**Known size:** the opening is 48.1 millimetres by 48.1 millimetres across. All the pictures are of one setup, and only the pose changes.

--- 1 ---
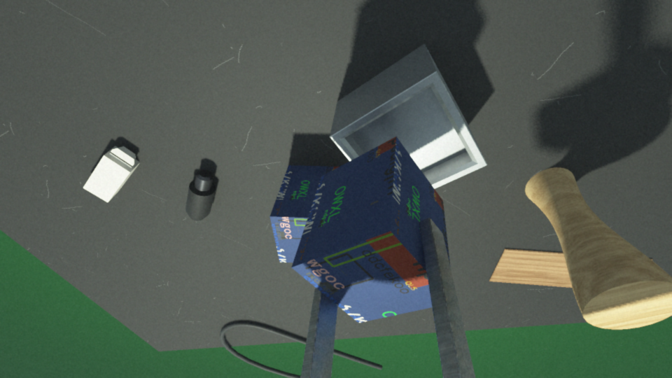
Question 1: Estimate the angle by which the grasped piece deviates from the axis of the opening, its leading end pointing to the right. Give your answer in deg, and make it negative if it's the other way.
5

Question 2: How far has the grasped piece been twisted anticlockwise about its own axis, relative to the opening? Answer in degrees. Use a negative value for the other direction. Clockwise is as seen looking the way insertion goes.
2

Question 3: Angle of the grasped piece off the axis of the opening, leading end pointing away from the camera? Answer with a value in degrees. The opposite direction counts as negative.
-1

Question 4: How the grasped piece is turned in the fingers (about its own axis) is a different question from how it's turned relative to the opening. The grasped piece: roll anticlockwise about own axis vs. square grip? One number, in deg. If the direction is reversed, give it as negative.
0

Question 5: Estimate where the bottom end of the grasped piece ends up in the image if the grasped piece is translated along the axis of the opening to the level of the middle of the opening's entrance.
(380,163)

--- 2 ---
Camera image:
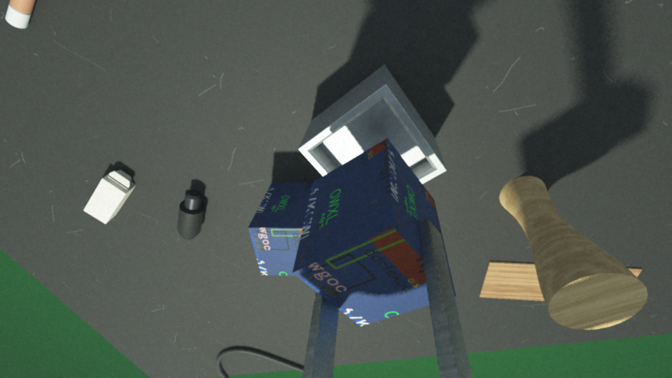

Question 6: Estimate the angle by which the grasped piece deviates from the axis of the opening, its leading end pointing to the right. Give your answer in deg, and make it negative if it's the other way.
-1

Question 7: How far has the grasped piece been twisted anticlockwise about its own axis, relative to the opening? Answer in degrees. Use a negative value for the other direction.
-1

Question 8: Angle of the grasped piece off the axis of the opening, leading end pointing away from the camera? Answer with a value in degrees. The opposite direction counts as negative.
-6

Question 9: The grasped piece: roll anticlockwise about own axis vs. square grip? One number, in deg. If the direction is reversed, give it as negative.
0

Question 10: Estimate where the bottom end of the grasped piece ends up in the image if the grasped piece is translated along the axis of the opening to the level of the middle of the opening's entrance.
(374,164)

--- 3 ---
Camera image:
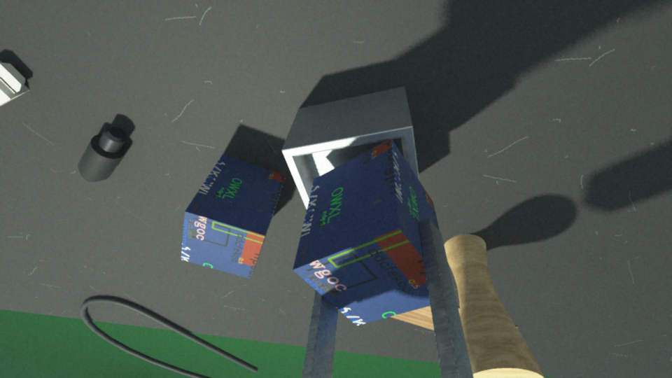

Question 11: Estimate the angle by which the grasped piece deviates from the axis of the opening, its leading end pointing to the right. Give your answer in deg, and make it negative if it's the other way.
0

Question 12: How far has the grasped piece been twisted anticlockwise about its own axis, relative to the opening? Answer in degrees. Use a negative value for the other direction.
20

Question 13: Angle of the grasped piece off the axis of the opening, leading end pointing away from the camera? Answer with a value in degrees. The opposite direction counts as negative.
0

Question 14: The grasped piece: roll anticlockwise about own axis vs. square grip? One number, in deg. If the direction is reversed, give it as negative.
-3

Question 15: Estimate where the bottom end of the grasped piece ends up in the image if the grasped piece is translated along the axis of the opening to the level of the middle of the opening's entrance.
(374,190)

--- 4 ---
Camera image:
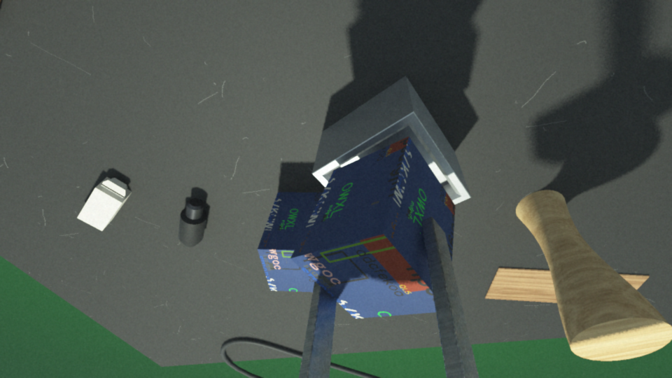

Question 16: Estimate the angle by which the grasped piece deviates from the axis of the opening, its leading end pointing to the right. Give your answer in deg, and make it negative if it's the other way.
13

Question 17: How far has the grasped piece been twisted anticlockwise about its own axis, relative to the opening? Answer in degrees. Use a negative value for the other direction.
0

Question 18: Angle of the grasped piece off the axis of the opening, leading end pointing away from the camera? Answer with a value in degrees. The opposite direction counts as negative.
-2

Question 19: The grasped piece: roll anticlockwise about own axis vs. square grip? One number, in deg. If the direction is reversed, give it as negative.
0

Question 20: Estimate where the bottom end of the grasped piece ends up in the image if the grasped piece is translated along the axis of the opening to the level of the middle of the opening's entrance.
(391,174)

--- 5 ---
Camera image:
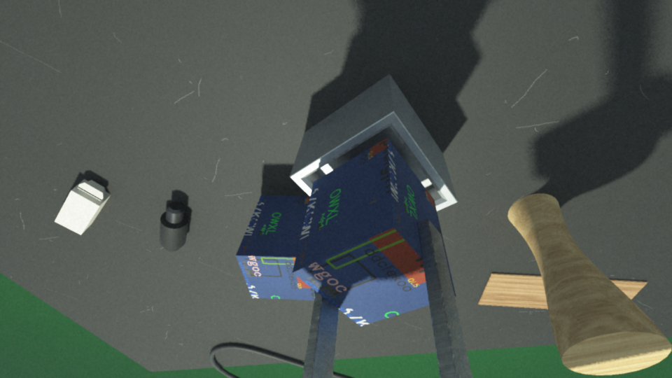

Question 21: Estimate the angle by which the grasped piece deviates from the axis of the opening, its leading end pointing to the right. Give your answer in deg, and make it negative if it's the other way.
0

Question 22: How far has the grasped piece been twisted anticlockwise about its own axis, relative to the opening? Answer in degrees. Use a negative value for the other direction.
0

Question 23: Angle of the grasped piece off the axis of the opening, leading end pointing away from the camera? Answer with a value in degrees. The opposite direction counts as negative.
0

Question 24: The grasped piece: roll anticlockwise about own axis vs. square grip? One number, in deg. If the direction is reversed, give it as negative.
0

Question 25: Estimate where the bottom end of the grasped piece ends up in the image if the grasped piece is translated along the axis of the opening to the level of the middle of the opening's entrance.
(374,189)

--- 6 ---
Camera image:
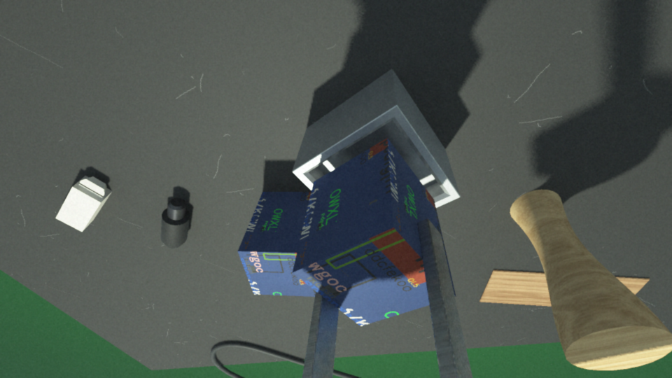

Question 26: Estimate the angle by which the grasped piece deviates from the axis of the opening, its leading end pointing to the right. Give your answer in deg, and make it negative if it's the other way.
0

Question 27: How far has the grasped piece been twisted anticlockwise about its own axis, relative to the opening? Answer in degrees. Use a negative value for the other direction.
0

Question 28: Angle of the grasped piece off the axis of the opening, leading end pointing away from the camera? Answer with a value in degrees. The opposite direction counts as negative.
0

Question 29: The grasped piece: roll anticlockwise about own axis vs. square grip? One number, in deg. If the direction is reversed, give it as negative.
0

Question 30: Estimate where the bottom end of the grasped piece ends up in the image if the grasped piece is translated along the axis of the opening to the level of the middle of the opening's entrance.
(374,188)

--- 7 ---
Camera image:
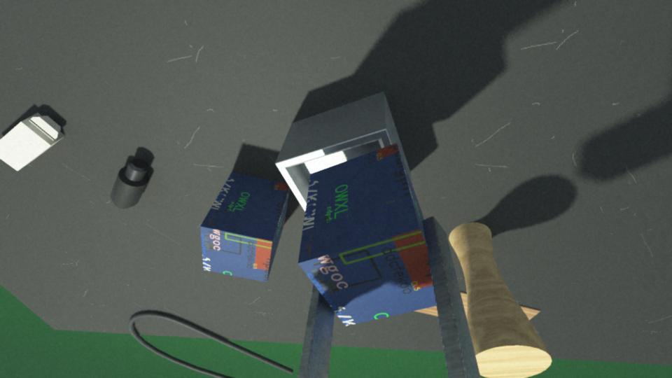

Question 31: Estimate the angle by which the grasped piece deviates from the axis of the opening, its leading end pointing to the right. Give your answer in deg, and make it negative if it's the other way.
-4

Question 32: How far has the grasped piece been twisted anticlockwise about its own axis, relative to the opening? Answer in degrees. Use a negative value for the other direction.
1

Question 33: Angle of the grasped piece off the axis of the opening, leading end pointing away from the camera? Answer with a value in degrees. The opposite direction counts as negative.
2

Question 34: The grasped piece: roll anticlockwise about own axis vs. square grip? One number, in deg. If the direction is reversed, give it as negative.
-15

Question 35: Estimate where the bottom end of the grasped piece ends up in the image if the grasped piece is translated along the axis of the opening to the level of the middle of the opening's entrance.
(368,179)

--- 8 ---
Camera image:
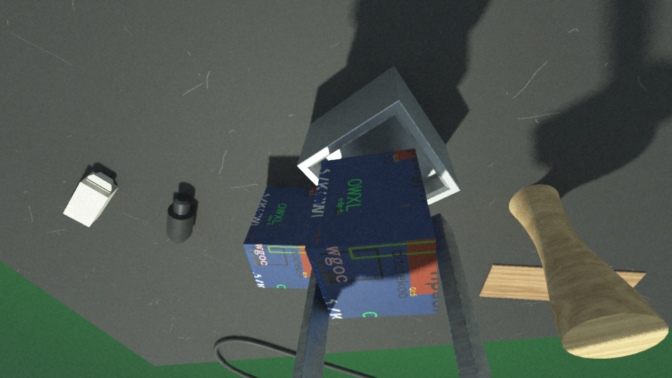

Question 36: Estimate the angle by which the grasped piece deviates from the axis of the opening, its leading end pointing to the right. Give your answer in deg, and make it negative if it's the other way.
-1

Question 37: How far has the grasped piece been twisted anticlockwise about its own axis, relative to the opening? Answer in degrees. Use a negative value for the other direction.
-26

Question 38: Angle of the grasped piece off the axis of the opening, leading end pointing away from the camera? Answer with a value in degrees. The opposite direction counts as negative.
1

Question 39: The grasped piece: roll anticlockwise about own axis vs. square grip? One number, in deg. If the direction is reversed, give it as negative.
-26

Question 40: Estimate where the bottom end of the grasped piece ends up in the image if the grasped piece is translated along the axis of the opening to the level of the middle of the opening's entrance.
(373,181)
